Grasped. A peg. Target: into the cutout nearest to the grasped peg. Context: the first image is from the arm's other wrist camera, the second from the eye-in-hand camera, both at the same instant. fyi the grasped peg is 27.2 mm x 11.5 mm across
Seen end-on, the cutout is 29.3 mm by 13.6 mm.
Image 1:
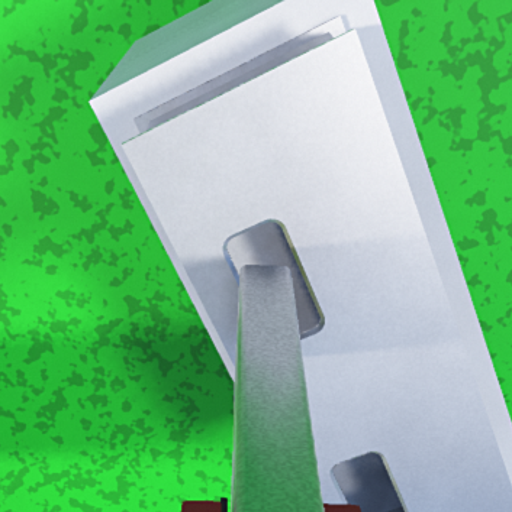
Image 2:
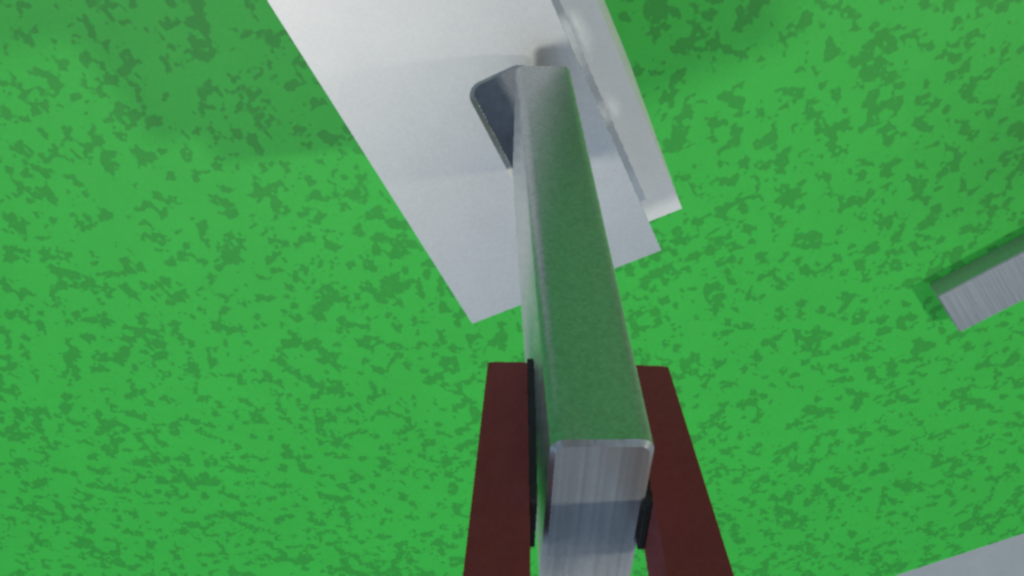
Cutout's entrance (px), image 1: (275, 286)
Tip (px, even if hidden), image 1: (262, 320)
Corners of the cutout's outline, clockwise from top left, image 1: (223, 243), (277, 219), (324, 326), (272, 347)
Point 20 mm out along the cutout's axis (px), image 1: (279, 321)
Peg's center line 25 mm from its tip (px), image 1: (264, 367)
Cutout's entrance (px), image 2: (524, 133)
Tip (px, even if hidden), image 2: (540, 124)
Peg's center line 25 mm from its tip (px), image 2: (547, 181)
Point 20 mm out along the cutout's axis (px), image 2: (527, 173)
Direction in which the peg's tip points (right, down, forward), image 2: [-0.03, -0.60, 0.80]
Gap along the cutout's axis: 7.7 mm
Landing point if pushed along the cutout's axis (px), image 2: (538, 110)
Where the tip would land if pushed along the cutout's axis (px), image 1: (260, 307)
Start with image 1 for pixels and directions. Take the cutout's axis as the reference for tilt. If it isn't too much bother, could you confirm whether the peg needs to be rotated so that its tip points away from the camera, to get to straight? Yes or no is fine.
No
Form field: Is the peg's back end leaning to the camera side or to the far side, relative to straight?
The back end leans 2° to the camera side.
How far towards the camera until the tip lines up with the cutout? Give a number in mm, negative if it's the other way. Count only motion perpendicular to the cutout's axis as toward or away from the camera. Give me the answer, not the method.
5.0
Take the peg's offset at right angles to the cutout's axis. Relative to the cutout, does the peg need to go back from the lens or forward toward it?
Forward toward the lens, 5.0 mm.
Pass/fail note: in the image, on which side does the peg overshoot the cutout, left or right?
Left
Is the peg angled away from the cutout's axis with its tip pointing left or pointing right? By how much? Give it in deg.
1° right
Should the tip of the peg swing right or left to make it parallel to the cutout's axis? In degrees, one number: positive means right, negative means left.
-1
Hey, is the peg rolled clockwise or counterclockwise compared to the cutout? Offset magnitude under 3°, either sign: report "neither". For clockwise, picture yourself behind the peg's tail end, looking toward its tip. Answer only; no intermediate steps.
Clockwise
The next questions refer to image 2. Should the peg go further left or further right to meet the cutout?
left
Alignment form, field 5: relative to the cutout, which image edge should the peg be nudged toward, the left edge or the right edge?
Left edge
